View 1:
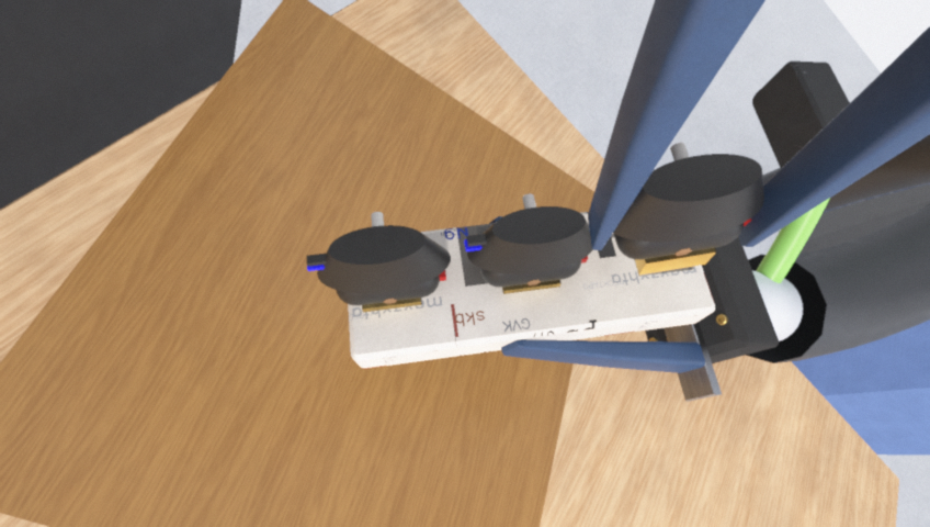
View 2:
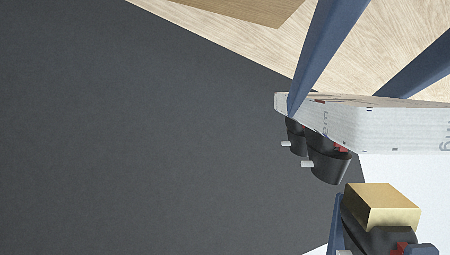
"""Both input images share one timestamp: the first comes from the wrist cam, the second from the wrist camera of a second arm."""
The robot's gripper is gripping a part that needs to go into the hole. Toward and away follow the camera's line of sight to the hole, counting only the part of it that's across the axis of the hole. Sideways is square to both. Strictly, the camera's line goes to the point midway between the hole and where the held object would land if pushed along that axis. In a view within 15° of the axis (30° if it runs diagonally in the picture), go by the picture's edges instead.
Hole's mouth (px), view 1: (658, 247)
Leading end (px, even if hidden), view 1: (661, 241)
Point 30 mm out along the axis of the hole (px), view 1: (691, 210)
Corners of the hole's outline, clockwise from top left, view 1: (624, 225), (677, 218), (694, 269), (638, 276)
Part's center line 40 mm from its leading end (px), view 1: (700, 179)
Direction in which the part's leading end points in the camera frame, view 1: [0.11, 0.36, 0.92]
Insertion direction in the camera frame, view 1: [-0.01, 0.38, 0.92]
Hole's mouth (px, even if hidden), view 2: (385, 144)
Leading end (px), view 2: (380, 194)
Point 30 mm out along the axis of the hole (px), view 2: (376, 215)
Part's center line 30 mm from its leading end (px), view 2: (368, 247)
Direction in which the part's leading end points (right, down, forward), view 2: [0.01, -0.95, -0.30]
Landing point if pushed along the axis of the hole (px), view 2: (387, 138)
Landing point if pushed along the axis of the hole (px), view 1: (636, 270)
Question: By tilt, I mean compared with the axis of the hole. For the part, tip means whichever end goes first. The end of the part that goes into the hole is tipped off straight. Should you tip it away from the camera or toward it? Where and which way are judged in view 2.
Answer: away
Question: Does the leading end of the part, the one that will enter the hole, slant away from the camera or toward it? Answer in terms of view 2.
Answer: toward
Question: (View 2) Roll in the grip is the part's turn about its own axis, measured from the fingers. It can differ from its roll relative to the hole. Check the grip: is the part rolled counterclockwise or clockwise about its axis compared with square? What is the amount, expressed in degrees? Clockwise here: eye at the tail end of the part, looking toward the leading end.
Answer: Counterclockwise, 6.2°
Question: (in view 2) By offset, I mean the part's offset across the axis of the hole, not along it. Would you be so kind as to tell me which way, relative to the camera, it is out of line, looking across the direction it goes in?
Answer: Away from the camera
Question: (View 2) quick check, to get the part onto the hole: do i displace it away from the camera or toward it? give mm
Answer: toward the camera, 13.9 mm
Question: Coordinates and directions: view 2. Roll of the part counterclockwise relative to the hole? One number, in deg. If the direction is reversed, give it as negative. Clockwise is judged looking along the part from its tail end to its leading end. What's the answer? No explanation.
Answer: -0.2
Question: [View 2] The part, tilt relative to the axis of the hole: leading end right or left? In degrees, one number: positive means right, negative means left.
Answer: 4.0
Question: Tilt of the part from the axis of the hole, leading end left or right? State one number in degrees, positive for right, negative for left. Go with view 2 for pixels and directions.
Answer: 4.0
